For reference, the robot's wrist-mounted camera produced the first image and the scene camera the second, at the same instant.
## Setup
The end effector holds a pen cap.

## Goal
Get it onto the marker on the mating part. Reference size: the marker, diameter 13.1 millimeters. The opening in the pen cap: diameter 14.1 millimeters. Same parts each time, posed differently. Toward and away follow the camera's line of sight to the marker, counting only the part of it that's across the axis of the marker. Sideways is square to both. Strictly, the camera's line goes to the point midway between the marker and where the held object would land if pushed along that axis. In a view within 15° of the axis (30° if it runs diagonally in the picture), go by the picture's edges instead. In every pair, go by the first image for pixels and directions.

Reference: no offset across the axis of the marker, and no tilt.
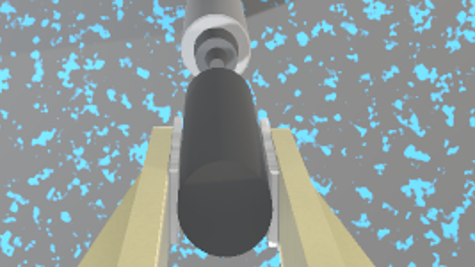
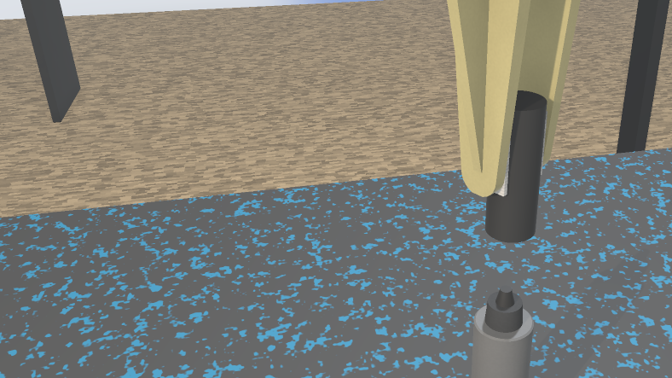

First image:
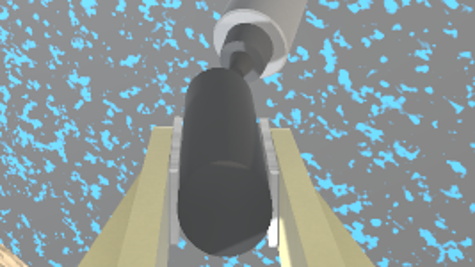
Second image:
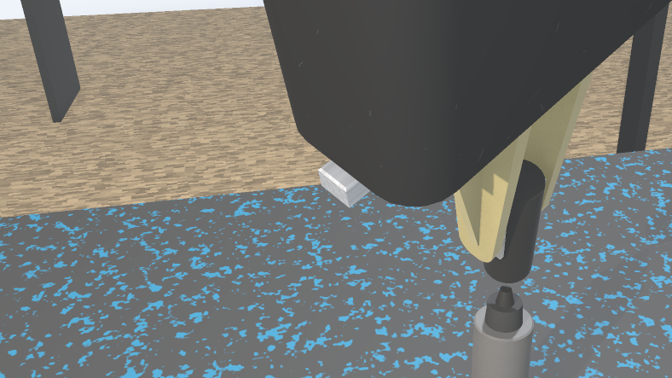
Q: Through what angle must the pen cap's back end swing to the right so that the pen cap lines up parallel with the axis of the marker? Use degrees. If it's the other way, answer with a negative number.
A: -11

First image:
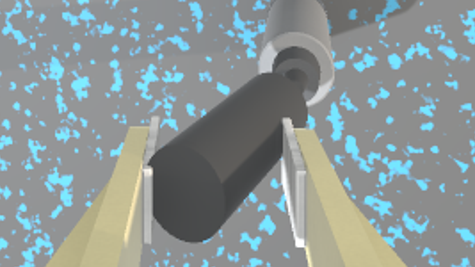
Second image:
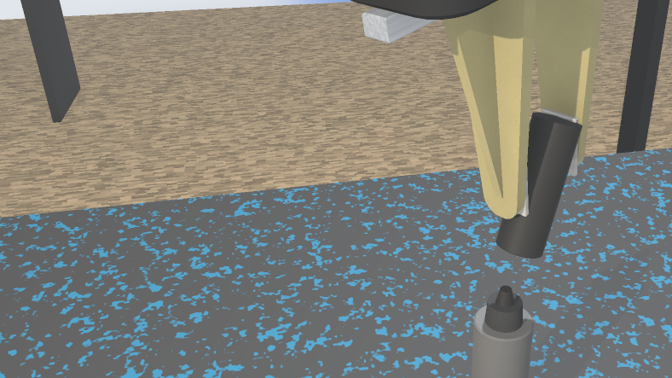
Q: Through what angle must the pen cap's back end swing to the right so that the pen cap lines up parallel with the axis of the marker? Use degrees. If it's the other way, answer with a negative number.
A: 19

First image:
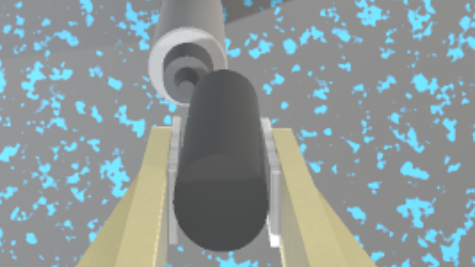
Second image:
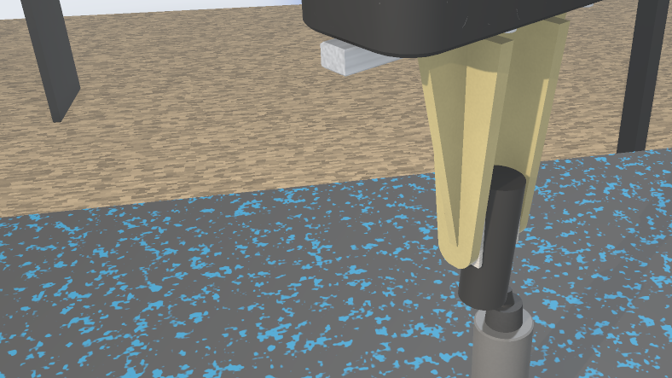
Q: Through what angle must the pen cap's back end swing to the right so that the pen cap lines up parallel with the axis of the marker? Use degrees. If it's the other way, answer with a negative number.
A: 3

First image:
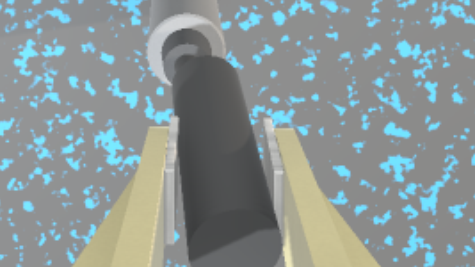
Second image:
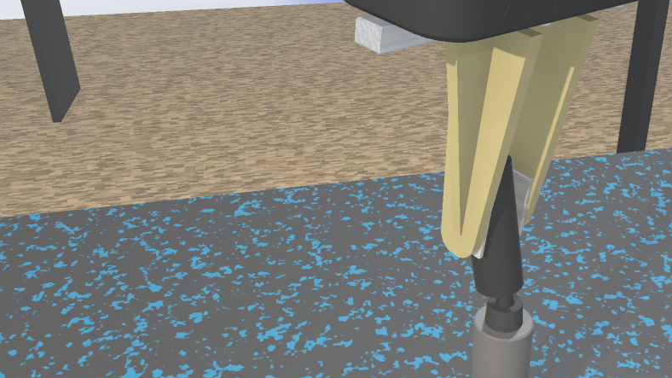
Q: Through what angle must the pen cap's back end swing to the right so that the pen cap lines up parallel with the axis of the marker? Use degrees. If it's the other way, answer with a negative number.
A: -3

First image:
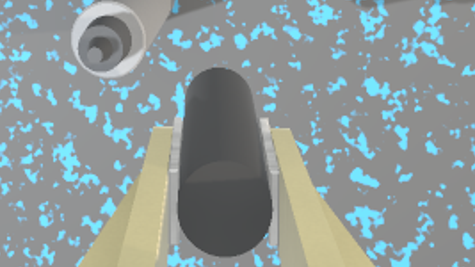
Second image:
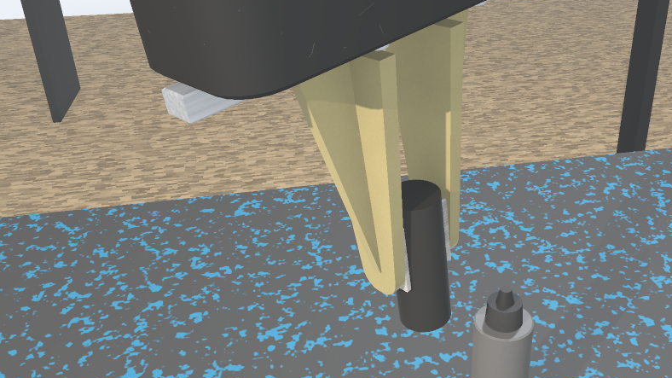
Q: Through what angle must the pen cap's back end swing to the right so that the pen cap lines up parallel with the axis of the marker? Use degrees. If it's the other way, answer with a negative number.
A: -6
